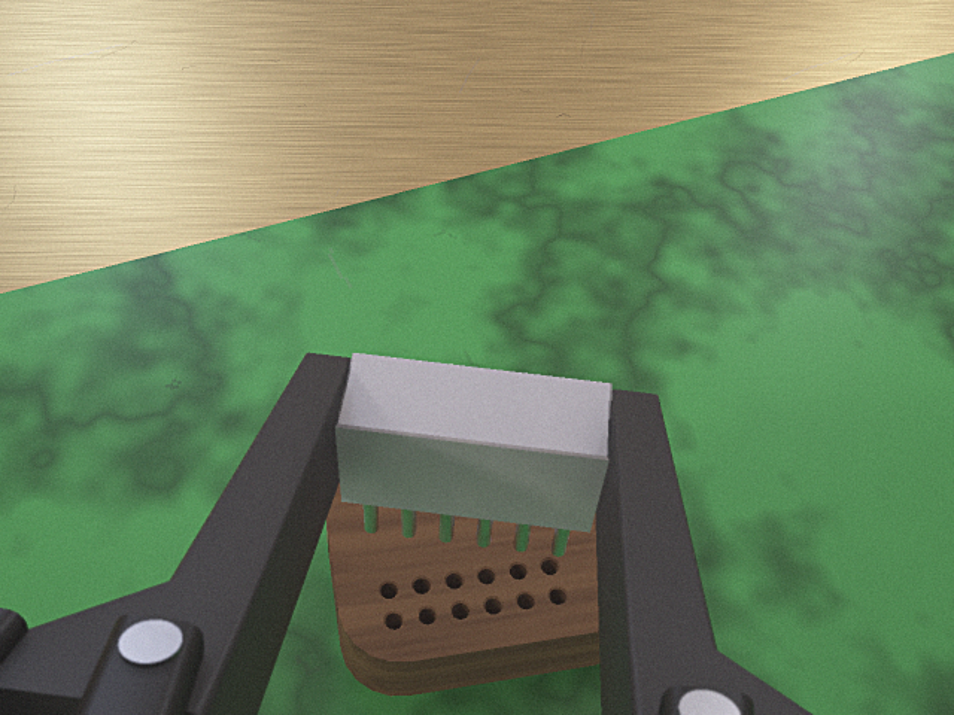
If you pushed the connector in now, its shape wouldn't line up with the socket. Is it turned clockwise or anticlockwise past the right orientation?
It's turned clockwise past it.

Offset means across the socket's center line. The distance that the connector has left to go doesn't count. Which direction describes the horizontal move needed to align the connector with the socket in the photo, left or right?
Right

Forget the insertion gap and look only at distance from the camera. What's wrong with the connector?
Too close to the camera.

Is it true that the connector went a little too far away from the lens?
No

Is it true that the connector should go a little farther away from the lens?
Yes
